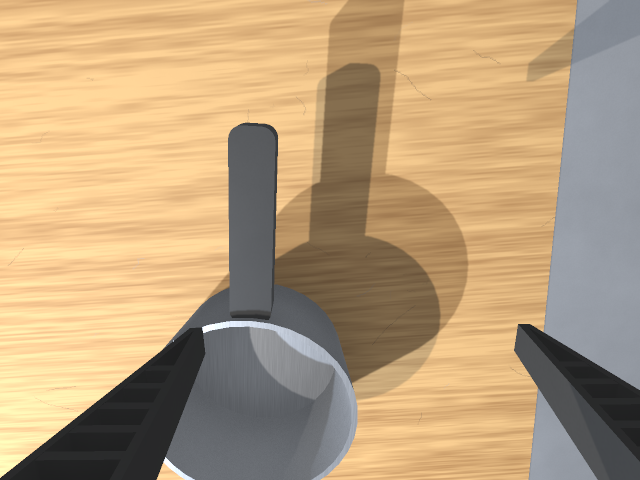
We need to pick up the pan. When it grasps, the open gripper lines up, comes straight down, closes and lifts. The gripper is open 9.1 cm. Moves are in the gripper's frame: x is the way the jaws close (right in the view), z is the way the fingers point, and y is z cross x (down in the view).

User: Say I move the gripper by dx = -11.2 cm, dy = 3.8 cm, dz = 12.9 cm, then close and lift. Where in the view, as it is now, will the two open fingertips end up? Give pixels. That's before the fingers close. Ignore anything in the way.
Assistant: (74, 278) and (227, 276)

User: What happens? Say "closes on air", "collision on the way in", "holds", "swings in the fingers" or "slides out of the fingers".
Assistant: collision on the way in

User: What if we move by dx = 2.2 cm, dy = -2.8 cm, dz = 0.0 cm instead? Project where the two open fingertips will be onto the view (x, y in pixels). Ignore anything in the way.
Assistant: (274, 252) and (611, 247)

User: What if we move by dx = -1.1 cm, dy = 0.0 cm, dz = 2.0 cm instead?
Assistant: (186, 308) and (459, 305)

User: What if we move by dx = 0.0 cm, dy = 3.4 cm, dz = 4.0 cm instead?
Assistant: (237, 359) and (464, 357)
